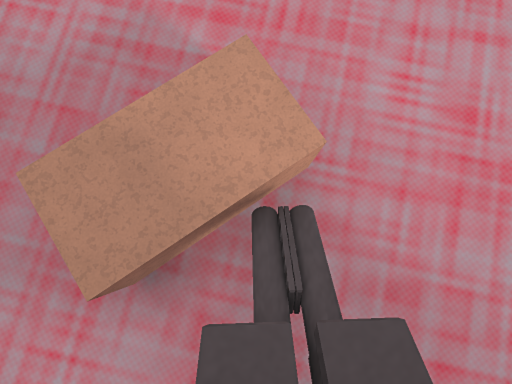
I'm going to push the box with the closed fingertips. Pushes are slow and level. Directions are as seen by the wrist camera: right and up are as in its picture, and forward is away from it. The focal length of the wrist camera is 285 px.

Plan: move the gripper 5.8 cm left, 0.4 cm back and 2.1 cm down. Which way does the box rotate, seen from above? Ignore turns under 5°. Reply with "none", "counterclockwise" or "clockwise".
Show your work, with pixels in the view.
The push goes from (282, 217) to (111, 279).
In the view, it goes mostly left.
The center of mass is at (185, 169).
The push's line passes below the center of mass.
Pushing left, below the center of mass, turns it clockwise.
Answer: clockwise

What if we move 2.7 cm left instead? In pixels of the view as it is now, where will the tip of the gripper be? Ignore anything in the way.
(204, 217)

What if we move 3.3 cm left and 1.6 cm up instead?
(189, 173)
